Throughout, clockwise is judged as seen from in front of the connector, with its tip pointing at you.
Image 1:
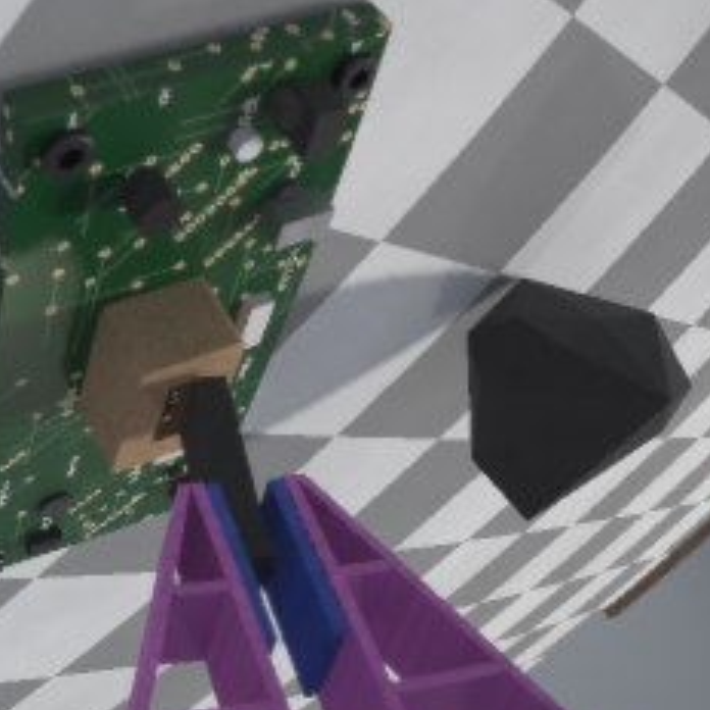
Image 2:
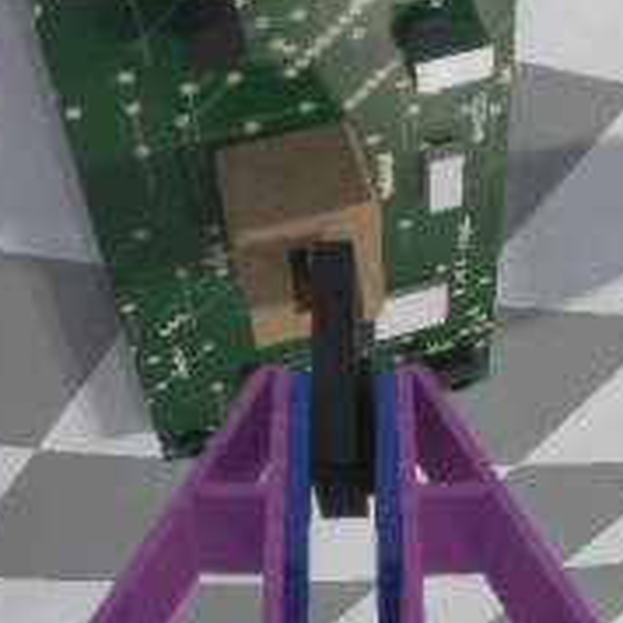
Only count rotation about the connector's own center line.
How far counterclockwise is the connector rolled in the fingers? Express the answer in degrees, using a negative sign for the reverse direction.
-5.4
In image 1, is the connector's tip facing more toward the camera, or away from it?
away
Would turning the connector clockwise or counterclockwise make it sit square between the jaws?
counterclockwise
